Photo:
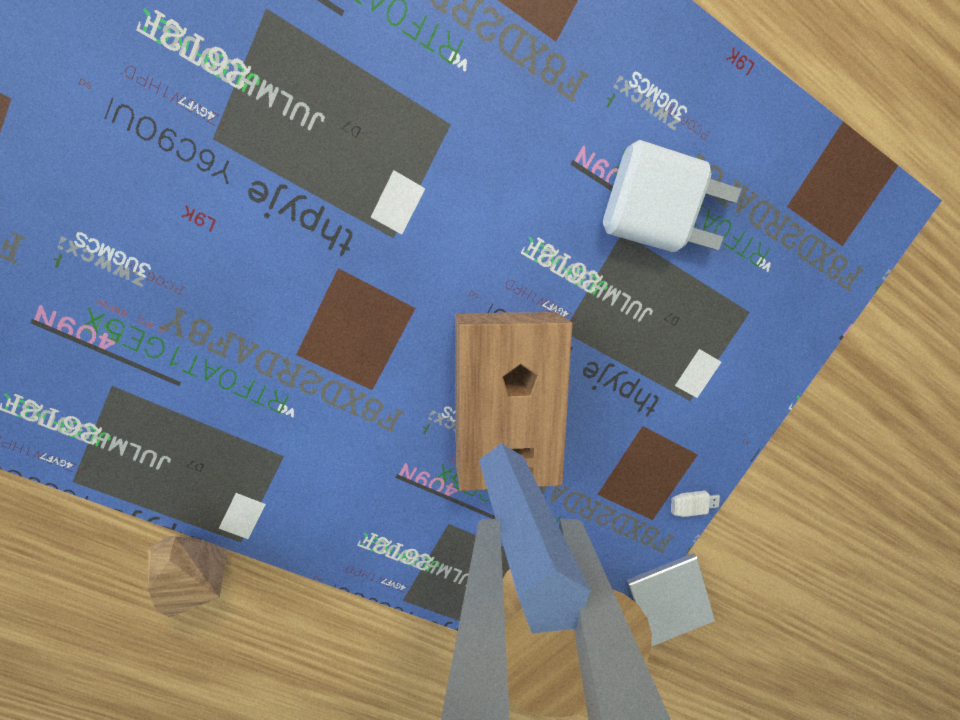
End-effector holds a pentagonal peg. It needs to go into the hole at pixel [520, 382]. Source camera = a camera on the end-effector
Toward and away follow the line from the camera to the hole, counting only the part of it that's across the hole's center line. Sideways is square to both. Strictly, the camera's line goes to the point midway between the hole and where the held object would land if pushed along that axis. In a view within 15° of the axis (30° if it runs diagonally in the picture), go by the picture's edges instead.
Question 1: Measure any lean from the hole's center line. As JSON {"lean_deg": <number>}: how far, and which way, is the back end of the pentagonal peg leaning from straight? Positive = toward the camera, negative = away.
{"lean_deg": 2.7}
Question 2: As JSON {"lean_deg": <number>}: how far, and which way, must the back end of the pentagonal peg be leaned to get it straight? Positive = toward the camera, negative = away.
{"lean_deg": -2.7}
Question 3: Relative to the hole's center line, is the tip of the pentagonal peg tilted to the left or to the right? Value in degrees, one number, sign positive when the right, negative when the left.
-1.4
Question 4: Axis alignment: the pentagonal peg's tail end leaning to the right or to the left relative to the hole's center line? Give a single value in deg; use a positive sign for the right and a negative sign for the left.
1.4
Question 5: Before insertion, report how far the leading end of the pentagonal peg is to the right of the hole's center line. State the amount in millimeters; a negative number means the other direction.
-20.3
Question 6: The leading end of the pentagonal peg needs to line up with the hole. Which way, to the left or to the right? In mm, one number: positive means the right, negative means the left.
20.3
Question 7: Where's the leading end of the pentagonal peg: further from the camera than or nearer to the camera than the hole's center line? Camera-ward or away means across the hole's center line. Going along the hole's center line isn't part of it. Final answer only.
further
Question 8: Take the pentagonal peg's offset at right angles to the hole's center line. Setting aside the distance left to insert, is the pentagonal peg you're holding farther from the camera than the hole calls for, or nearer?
Farther
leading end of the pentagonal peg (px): (501, 465)
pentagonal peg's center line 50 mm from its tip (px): (535, 553)
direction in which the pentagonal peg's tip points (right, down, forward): [-0.12, -0.22, 0.97]
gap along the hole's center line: 56.5 mm
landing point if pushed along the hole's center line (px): (481, 405)
